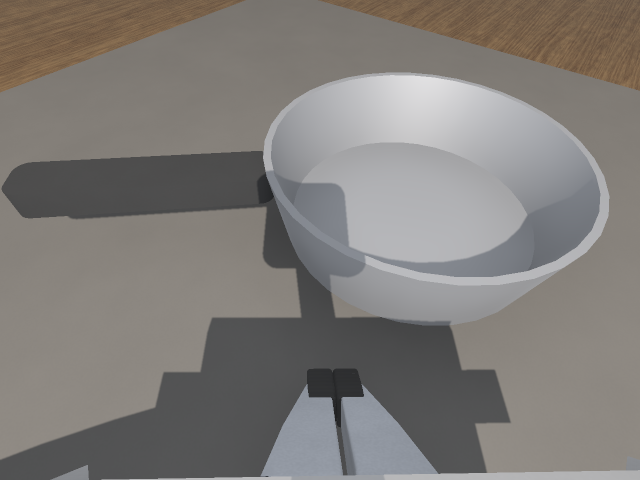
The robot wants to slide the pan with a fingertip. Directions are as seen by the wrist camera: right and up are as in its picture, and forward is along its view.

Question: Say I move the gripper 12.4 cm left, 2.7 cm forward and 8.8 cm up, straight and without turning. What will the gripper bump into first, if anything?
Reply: The pan
